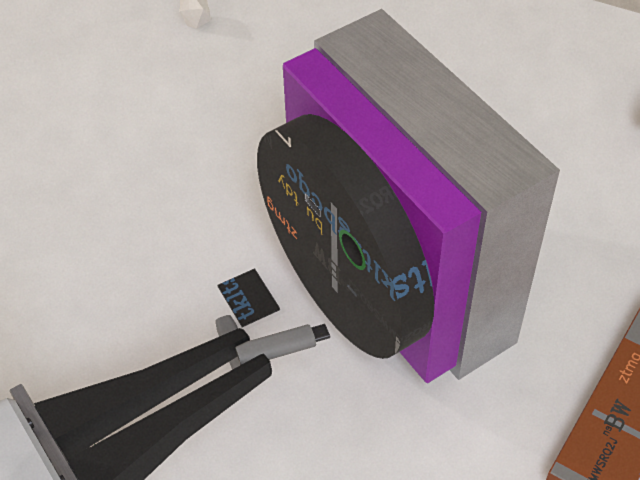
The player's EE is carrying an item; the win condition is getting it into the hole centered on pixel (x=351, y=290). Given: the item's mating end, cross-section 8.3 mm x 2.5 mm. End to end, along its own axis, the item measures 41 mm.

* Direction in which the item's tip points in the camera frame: [0.95, -0.26, 0.17]
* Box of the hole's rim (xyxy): [346, 283, 356, 296]
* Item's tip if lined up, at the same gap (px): (293, 323)
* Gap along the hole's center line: 34.5 mm
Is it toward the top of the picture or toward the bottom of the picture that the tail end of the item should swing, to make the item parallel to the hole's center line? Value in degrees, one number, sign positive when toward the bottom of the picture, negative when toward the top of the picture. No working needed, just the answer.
+14.1
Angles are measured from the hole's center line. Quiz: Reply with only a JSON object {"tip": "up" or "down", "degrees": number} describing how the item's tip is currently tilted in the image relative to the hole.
{"tip": "down", "degrees": 14.1}
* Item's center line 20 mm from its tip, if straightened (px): (289, 352)
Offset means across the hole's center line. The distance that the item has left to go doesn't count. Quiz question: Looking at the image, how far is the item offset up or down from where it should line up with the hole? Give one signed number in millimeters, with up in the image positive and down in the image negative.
-10.7 mm
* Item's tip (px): (327, 330)
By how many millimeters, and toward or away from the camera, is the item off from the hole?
43.0 mm toward the camera.
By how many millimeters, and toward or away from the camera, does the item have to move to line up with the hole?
43.0 mm away from the camera.
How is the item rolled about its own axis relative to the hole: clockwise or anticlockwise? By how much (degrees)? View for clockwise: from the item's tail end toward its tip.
8.7° anticlockwise
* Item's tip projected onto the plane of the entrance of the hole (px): (390, 293)
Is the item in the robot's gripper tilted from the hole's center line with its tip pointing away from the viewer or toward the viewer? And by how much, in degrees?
8.6° toward
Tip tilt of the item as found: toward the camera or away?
As found, the tip is tilted 8.6° toward the camera.
